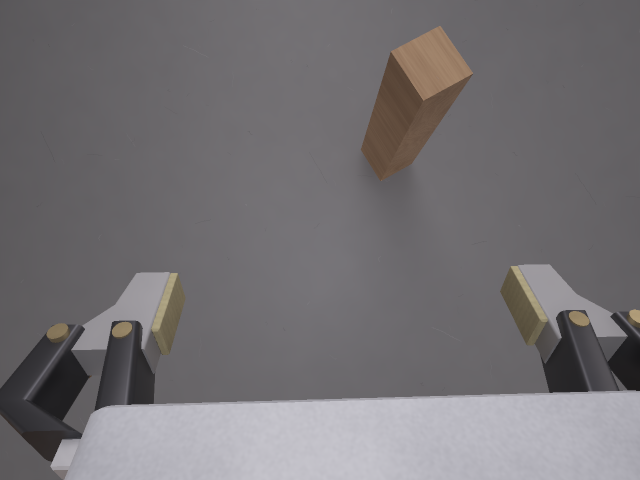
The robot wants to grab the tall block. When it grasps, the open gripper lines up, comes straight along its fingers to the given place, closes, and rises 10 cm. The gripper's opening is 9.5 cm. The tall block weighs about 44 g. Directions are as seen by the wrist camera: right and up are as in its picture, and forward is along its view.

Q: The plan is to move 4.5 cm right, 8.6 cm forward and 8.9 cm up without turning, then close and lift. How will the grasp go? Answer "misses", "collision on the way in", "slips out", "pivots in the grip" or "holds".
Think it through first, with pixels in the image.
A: Open fingertips: (329, 88) and (516, 86)
Their height above the table: 8.0 cm
Way in: clear.
The fingers overlap it by 3.4 cm from their tips.
Width at the pads: 3.5 cm
Once gripped, the pads press on it head-on.
Weight: about 44 g
Center of mass: (403, 120)
The pads can hold that.
Answer: holds
